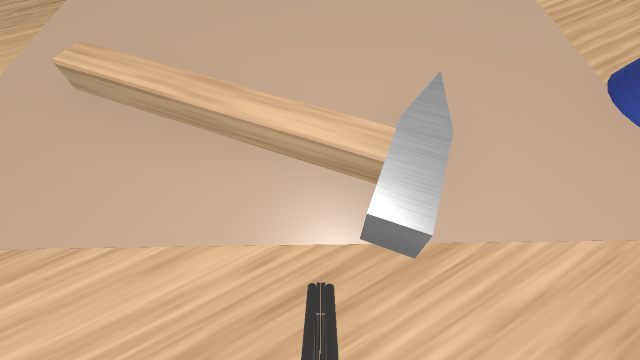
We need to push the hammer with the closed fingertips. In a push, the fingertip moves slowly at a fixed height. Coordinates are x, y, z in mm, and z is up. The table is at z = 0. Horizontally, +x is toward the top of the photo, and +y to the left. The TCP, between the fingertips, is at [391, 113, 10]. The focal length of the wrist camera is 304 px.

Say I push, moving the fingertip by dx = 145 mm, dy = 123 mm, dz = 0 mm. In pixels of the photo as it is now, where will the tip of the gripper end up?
[132, 71]

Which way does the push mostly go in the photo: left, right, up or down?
up

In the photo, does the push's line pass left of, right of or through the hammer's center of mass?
Left of it

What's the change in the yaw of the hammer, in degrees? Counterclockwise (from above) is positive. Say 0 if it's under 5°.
-9

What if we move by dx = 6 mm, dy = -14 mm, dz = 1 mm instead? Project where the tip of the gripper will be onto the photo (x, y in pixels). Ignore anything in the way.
[355, 291]

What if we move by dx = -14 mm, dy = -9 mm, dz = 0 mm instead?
[345, 350]
